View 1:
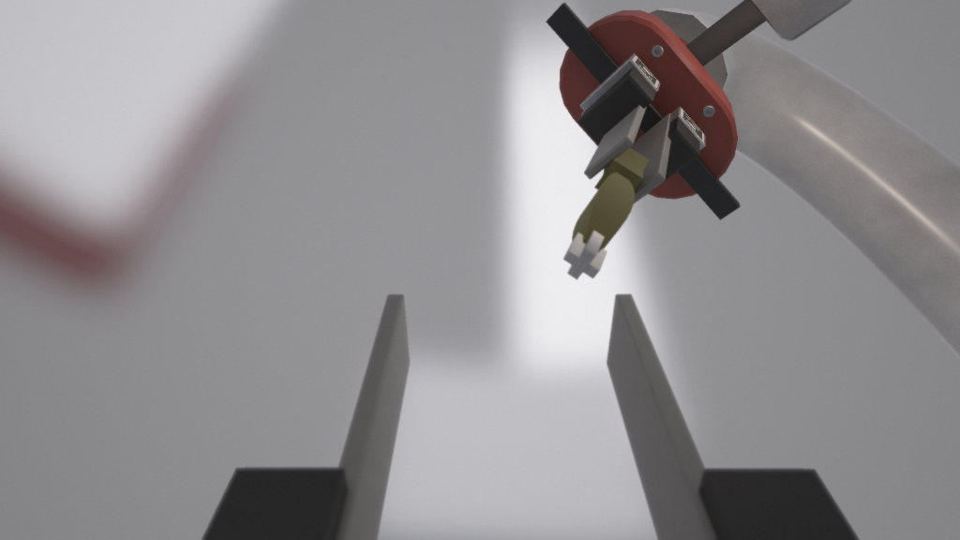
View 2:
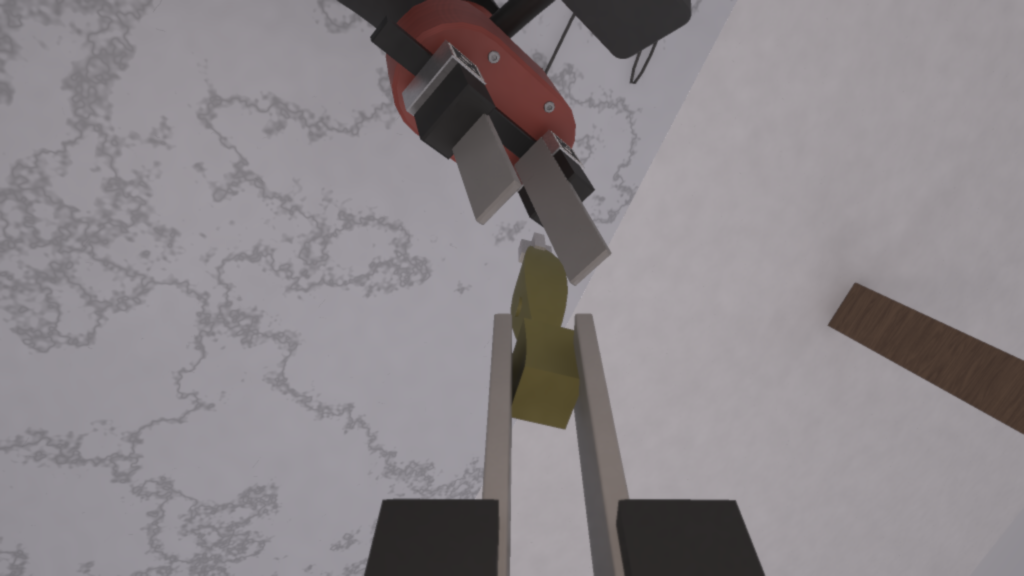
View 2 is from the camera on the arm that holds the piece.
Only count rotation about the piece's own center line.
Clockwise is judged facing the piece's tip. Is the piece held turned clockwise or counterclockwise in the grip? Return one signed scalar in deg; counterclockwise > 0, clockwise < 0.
16
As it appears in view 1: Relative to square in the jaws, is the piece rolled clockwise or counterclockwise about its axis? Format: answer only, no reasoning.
counterclockwise
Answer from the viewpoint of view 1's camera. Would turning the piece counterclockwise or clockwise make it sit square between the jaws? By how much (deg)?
clockwise, 16 degrees
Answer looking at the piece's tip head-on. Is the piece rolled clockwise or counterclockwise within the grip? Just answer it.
counterclockwise
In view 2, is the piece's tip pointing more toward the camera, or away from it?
away
